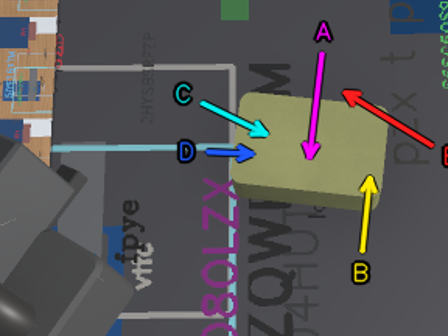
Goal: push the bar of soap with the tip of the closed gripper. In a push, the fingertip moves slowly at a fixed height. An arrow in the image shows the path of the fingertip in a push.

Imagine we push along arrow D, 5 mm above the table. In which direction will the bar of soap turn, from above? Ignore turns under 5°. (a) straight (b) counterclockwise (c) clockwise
a
